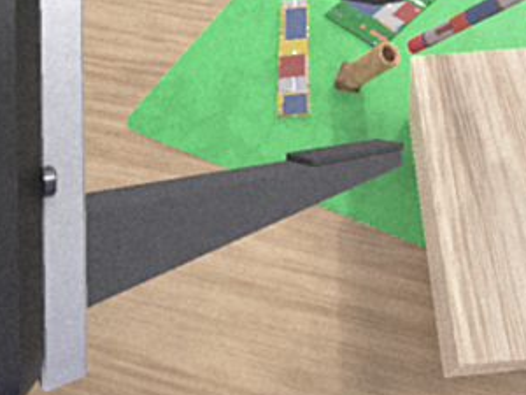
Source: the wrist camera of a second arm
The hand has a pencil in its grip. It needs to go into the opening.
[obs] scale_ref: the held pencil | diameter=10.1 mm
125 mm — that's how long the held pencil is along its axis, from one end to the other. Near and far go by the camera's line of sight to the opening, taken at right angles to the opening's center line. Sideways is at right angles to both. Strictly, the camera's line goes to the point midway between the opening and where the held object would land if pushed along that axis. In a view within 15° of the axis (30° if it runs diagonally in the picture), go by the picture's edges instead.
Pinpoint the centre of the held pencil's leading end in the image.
(411, 47)
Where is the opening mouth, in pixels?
(389, 53)
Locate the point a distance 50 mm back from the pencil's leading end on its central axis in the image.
(477, 13)
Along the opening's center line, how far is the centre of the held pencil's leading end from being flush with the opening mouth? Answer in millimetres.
19.7 mm
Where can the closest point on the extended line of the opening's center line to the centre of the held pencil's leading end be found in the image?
(409, 41)
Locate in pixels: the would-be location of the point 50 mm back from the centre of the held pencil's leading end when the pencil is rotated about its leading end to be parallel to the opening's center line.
(473, 10)
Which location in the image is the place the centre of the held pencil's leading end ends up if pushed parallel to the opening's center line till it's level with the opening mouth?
(390, 59)
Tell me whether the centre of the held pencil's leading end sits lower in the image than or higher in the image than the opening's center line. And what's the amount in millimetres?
lower, 3.6 mm
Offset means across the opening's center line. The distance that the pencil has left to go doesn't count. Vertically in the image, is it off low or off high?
Low
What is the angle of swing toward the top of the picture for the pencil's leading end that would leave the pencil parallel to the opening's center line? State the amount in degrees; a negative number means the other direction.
-3
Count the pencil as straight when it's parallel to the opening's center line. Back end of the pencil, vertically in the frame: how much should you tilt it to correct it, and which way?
3°, up
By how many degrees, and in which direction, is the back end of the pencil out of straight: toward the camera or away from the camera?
3°, away from the camera
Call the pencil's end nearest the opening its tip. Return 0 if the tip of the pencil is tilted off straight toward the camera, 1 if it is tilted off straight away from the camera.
0
